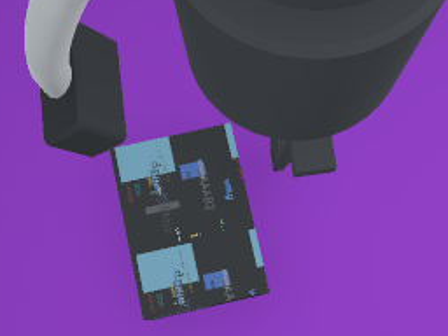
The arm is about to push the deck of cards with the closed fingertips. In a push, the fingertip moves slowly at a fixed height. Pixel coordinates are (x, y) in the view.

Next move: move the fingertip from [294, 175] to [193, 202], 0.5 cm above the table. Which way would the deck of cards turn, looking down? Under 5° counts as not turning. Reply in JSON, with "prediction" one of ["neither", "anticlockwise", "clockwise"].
{"prediction": "anticlockwise"}

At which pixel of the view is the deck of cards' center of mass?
[190, 222]
